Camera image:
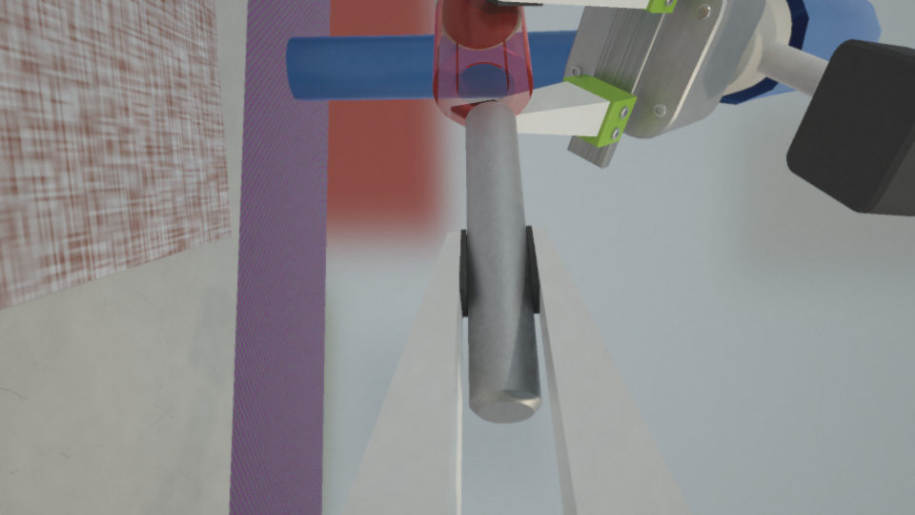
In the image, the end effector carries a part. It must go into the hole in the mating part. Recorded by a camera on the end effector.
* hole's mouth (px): x=482, y=89
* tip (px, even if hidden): x=490, y=118
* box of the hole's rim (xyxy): [456, 67, 509, 111]
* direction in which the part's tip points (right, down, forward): [0.00, -0.80, 0.60]
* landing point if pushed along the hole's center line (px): x=489, y=102
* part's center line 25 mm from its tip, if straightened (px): x=494, y=194
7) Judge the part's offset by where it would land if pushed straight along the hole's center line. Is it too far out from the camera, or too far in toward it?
Too far out from the camera, 3.9 mm.
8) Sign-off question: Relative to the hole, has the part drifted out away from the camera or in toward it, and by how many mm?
Out away from the camera, 3.9 mm
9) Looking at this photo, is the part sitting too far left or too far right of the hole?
It's sitting too far right.
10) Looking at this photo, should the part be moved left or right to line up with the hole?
It should be moved left.
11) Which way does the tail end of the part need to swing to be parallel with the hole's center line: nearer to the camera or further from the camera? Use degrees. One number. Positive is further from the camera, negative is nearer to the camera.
0.3
